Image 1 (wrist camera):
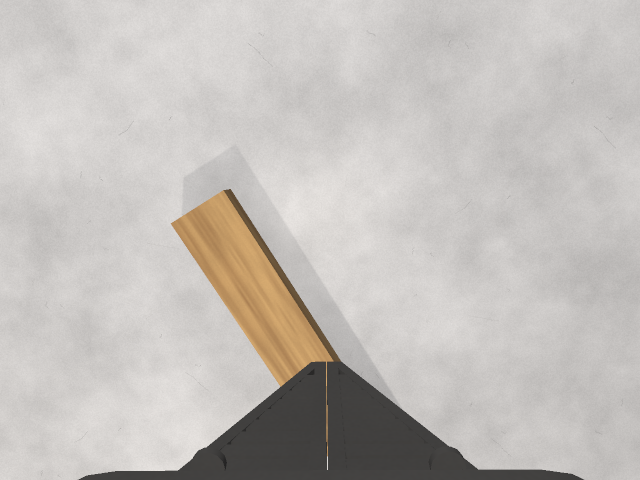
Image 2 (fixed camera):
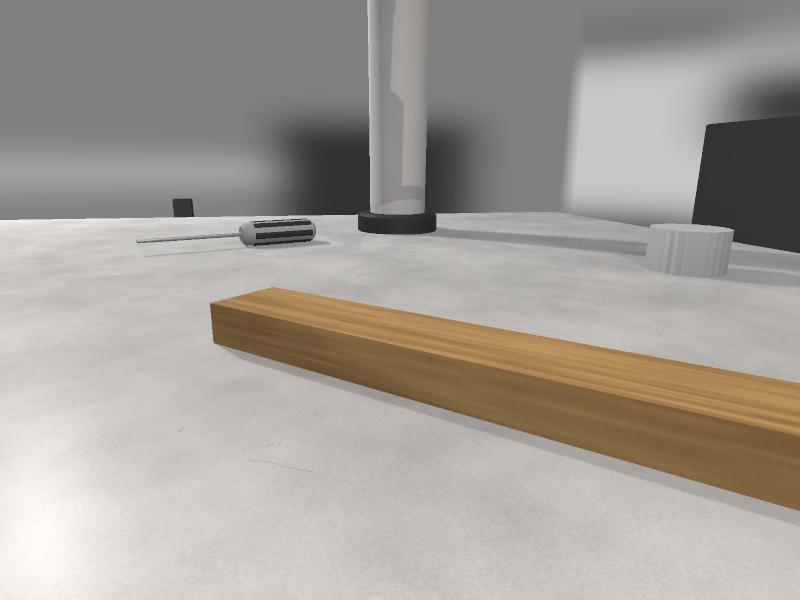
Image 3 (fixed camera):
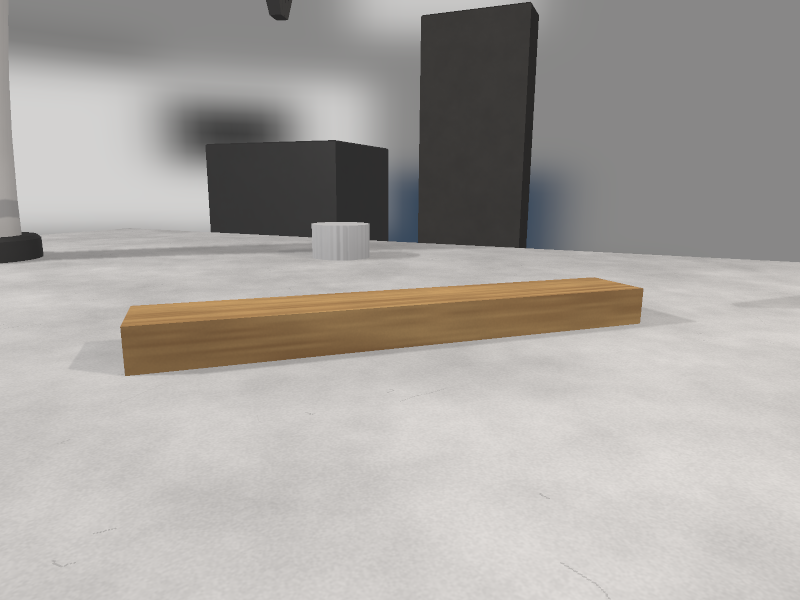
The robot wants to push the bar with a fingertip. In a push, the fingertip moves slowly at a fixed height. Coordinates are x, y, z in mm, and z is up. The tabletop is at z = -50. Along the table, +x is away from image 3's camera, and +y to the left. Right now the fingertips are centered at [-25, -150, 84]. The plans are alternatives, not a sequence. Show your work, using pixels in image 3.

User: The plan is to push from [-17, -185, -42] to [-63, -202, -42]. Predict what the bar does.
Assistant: Center of mass: [412, 315]
Path: [362, 302] to [397, 326]
Looking along the push, its line passes 12 mm right of the center of mass.
Pushing on the right turns it counterclockwise.
Answer: It slides, and turns counterclockwise by about 20° (seen from above).

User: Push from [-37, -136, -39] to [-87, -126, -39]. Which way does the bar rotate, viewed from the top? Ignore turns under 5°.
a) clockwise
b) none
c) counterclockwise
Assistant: Center of mass: [412, 315]
Path: [251, 304] to [188, 332]
Looking along the push, its line passes 73 mm right of the center of mass.
Pushing on the right turns it counterclockwise.
Answer: c

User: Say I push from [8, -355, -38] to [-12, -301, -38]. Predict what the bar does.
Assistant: Center of mass: [412, 315]
Path: [683, 287] to [596, 293]
The line of the push goes through the center of mass.
That leaves almost no lever to turn it.
Answer: It slides along with almost no turn.

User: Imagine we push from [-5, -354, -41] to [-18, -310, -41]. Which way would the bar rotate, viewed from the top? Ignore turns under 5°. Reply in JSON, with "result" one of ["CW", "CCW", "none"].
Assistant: Center of mass: [412, 315]
Path: [693, 297] to [617, 302]
The line of the push goes through the center of mass.
That leaves almost no lever to turn it.
Answer: {"result": "none"}
